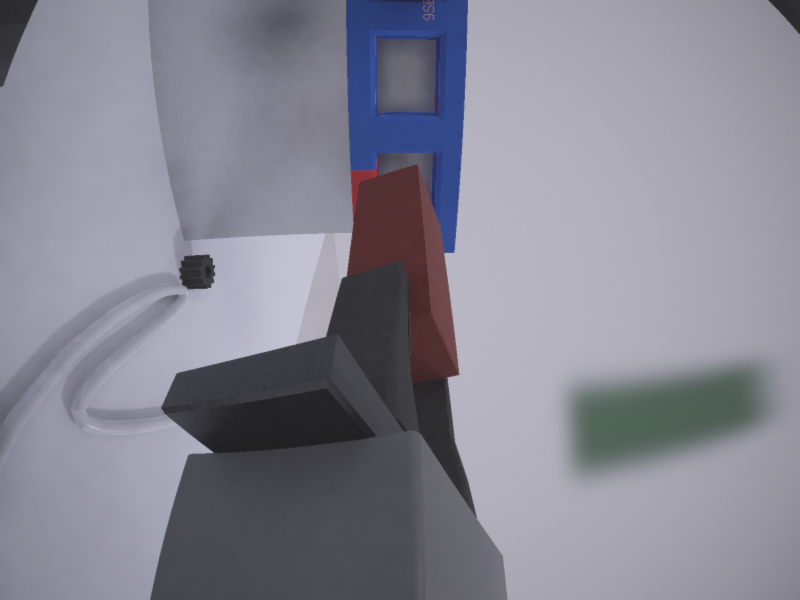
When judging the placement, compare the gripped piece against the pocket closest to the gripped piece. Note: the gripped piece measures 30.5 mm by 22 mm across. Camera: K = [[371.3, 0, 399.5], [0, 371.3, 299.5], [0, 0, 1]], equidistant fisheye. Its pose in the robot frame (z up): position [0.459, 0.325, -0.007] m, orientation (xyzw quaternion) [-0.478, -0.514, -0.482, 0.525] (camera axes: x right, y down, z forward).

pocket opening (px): (406, 191)
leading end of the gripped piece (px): (401, 205)
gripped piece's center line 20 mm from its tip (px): (402, 238)
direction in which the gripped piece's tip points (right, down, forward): [-0.01, -0.76, 0.65]
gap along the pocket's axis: 21 mm
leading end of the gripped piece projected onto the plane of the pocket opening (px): (400, 188)
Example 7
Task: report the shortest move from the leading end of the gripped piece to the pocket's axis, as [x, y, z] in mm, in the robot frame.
[1.1, 0.9, 2.5]
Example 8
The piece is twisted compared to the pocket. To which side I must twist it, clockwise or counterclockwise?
Clockwise
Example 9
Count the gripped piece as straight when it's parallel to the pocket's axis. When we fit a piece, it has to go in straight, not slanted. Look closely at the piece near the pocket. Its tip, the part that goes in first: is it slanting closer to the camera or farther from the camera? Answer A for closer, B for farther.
A
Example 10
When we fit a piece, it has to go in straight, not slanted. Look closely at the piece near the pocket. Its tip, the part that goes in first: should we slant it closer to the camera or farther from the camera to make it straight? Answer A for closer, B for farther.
B
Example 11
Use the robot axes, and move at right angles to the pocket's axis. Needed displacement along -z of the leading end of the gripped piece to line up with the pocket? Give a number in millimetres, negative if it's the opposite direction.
-3
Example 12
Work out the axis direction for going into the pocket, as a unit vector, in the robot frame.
[-0.63, 0.77, 0.00]
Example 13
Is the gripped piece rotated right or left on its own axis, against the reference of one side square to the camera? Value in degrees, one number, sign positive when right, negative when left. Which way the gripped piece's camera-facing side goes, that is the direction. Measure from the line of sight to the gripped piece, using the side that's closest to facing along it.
-18
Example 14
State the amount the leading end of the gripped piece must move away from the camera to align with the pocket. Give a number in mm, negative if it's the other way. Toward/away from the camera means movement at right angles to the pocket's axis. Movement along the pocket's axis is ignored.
2
